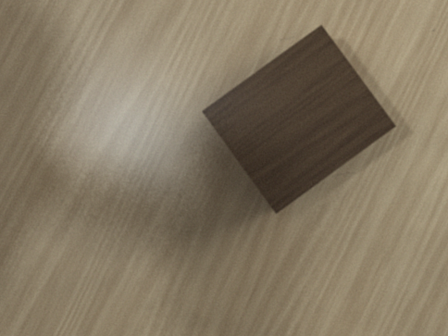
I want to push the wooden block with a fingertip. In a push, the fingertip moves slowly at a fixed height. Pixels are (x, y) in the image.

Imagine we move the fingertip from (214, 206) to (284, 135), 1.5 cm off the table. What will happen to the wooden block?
It slides along with almost no turn.
